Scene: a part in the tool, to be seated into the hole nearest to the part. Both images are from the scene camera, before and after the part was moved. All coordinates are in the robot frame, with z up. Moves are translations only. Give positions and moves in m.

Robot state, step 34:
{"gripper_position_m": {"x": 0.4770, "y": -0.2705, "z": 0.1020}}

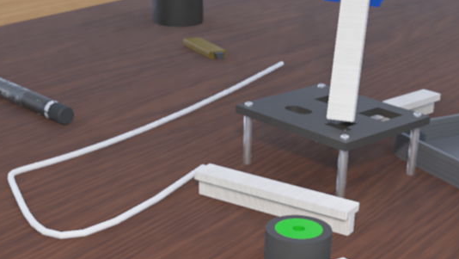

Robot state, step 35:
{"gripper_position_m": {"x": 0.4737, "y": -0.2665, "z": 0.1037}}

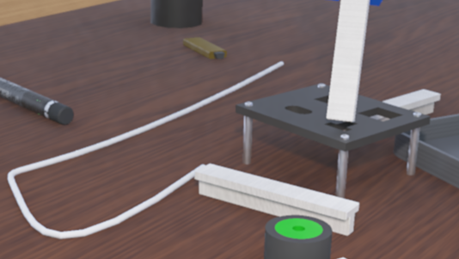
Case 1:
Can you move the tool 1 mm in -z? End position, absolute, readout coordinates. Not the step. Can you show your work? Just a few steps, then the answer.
Now at {"x": 0.4737, "y": -0.2665, "z": 0.1037}
Move by {"x": 0.0000, "y": 0.0000, "z": -0.0010}
x: 0.4737 + 0.0000 = 0.4737
y: -0.2665 + 0.0000 = -0.2665
z: 0.1037 - 0.0010 = 0.1027
=> {"x": 0.4737, "y": -0.2665, "z": 0.1027}
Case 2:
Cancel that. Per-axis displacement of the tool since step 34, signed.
{"x": -0.0033, "y": 0.0040, "z": 0.0017}
